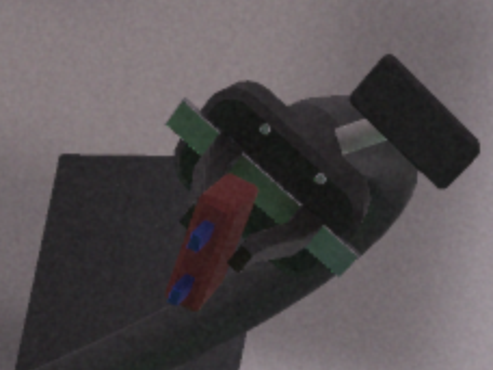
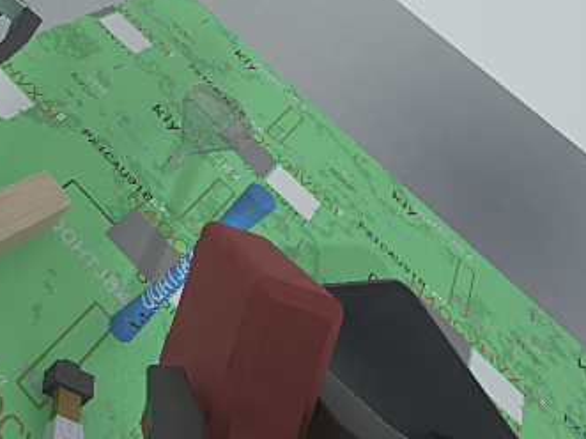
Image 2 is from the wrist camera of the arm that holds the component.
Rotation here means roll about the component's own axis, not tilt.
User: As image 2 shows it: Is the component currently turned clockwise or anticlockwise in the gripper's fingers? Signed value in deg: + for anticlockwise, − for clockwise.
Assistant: -17

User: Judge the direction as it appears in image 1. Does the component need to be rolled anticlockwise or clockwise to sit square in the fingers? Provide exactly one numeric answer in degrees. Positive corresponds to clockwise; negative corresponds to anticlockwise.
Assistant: 17

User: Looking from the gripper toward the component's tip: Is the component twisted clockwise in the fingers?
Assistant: yes

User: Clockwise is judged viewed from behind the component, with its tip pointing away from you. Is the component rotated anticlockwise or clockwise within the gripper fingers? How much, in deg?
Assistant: clockwise, 17 degrees
